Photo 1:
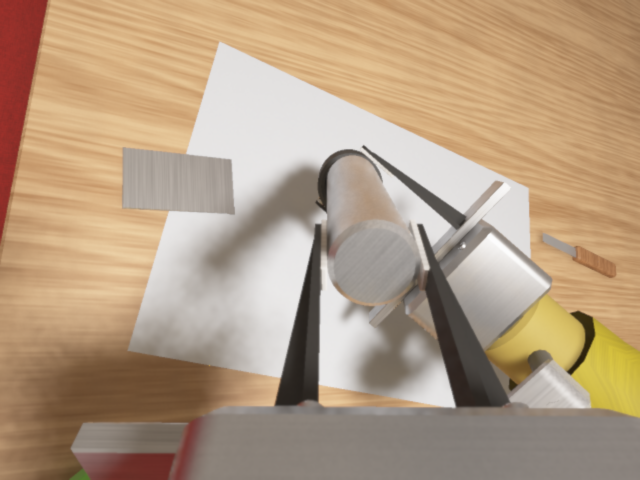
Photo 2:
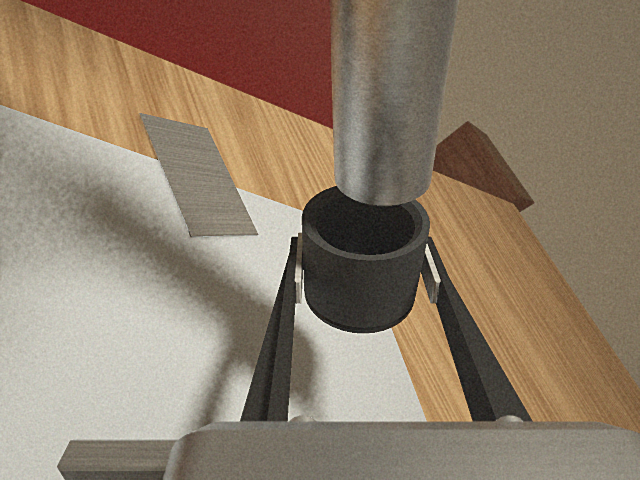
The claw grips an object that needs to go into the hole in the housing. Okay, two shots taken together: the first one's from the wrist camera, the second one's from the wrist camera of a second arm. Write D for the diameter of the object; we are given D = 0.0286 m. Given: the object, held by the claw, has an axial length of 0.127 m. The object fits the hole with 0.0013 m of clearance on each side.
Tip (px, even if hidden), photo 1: (351, 179)
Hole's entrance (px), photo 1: (350, 186)
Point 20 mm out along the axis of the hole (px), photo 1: (351, 192)
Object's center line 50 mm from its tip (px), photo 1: (357, 201)
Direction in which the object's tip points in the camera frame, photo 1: [0.02, -0.34, 0.94]
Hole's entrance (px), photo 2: (365, 217)
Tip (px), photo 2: (381, 181)
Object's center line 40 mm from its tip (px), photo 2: (390, 43)
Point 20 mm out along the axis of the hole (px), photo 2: (370, 160)
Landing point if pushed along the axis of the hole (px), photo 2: (378, 210)
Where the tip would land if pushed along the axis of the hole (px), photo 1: (350, 177)

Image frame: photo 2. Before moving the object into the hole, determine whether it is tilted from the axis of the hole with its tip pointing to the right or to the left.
Right

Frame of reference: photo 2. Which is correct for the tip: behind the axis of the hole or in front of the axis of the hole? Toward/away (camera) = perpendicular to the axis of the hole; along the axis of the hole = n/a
Behind

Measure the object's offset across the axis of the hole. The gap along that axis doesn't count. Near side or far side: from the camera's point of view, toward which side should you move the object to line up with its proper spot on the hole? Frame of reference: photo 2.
Near side

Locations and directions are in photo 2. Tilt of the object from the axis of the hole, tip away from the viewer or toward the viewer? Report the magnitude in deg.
Away, 3 degrees

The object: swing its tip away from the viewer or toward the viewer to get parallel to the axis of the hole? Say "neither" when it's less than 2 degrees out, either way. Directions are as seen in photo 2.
Toward

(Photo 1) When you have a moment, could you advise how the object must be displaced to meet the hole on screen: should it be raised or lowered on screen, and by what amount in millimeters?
Lowered, 5.7 mm
